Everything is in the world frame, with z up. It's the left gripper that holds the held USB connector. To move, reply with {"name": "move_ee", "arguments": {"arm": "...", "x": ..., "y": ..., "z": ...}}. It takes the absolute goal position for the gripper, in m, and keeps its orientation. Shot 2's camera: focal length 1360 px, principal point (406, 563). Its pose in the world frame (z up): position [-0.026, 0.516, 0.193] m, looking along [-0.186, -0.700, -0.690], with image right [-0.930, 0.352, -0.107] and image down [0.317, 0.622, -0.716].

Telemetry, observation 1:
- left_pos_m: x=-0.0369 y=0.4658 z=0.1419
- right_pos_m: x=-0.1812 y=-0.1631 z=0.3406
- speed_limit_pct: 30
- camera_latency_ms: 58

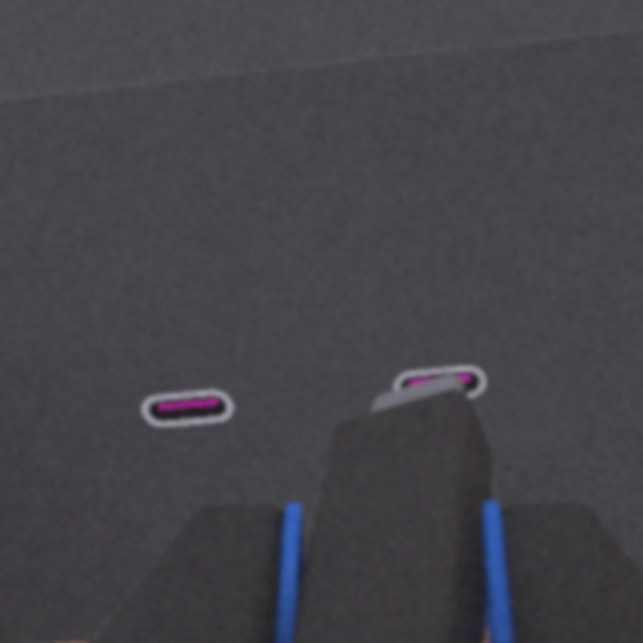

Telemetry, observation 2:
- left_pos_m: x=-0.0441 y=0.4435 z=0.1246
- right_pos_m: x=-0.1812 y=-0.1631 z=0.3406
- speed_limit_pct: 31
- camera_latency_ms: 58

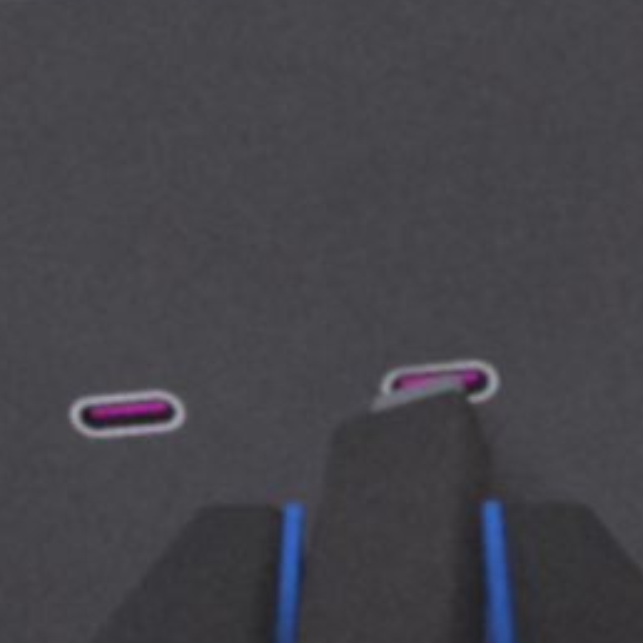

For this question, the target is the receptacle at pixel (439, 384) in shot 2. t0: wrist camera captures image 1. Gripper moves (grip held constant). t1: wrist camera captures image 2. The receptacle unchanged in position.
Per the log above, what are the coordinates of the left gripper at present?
x=-0.0441 y=0.4435 z=0.1246

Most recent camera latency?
58 ms

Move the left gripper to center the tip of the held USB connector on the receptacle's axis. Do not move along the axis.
{"name": "move_ee", "arguments": {"arm": "left", "x": -0.0458, "y": 0.4441, "z": 0.1234}}
